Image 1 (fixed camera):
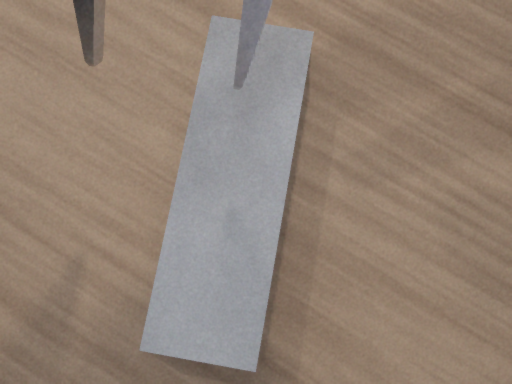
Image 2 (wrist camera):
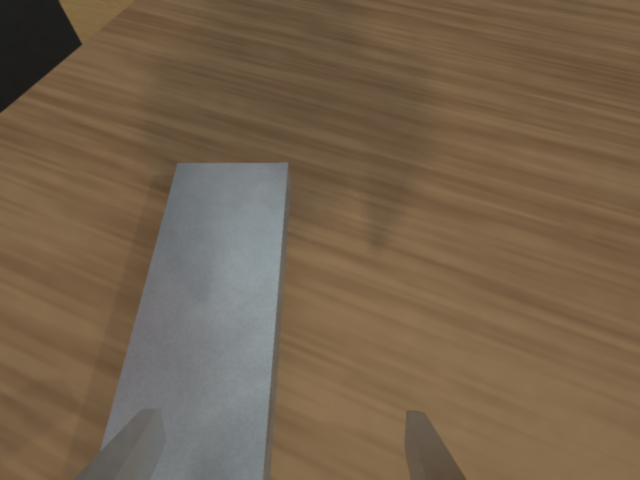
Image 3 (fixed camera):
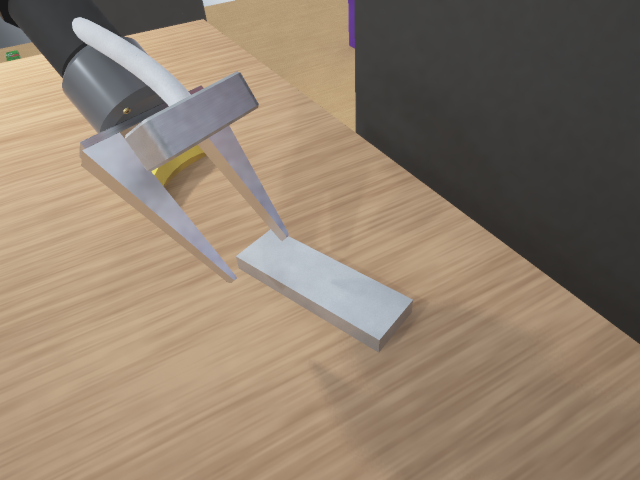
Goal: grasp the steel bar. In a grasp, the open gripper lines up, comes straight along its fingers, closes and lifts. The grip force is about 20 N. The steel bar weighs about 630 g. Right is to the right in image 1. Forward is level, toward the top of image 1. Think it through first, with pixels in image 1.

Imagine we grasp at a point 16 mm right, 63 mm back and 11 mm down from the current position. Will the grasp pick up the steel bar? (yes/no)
Open fingertips: (140, 242) and (280, 265)
Their height above the table: 28 mm
Way in: clear.
Between the pads: nothing. They close 13 mm to the side of it.
Answer: no
